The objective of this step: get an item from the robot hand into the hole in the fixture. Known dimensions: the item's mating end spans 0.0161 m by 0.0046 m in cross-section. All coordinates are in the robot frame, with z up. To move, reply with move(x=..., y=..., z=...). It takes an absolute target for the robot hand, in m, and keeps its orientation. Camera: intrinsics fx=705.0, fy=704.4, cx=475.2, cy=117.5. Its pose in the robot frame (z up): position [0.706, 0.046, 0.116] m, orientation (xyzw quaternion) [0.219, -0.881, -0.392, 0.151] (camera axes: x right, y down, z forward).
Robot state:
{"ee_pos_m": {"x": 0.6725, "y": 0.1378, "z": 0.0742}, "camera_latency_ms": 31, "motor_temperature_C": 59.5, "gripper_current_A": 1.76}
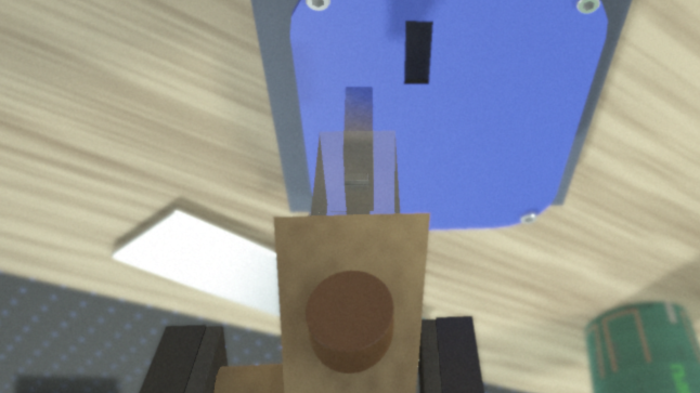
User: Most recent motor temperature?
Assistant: 59.5 C
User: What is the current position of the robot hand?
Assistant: {"x": 0.6725, "y": 0.1378, "z": 0.0742}
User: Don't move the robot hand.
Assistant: move(x=0.6725, y=0.1378, z=0.0742)
